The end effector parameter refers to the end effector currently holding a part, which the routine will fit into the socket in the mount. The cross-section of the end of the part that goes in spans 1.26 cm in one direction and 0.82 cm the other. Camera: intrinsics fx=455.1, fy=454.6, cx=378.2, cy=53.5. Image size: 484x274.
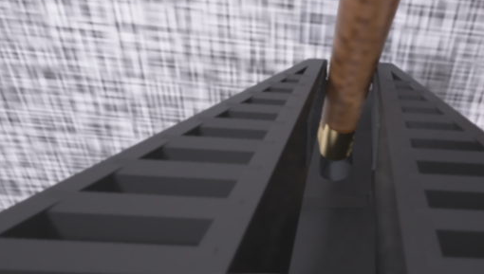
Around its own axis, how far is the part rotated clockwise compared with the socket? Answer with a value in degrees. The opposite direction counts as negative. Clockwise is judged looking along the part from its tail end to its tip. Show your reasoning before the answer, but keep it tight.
Across its tip, its midline runs from [319, 144] to [347, 144]
Matched to the socket, that would run from [319, 141] to [347, 146]
So it's rolled about 12° counterclockwise
Answer: -12

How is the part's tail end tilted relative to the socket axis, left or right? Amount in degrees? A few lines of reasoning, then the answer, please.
Tip at [333, 144]
30 mm back along its center line: [355, 52]
If it were straight, that would be at [322, 50]
The difference has a component of 33.0 px right
At about 4.29 px/mm, that's 33.0 / 4.29 = 7.7 mm
Its tail end leans asin(7.7 / 30) = 15° that way, so its tip points left
Answer: 15 degrees right

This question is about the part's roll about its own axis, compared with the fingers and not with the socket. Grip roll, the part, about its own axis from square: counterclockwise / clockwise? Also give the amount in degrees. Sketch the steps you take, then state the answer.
Across its tip, its midline runs from [319, 144] to [347, 144]
Square in the fingers, that would run from [319, 141] to [347, 146]
So it's rolled about 12° counterclockwise
Answer: 12 degrees counterclockwise

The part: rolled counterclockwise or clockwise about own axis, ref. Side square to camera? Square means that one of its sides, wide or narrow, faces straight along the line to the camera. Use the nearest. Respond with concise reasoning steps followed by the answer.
Across its tip, its midline runs from [319, 144] to [347, 144]
Square to the camera, that would run from [319, 141] to [347, 147]
So it's rolled about 17° counterclockwise
Answer: counterclockwise

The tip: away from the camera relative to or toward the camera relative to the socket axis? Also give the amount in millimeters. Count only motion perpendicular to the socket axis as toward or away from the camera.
1.8 mm toward

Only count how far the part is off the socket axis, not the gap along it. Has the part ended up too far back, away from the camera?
No

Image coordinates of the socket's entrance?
[336, 161]

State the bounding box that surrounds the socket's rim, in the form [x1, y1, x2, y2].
[318, 144, 353, 180]

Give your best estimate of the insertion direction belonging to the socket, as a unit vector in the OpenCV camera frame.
[0.03, 0.84, 0.55]

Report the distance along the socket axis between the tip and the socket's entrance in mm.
8.6 mm

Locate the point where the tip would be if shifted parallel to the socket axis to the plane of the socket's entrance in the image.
[336, 166]
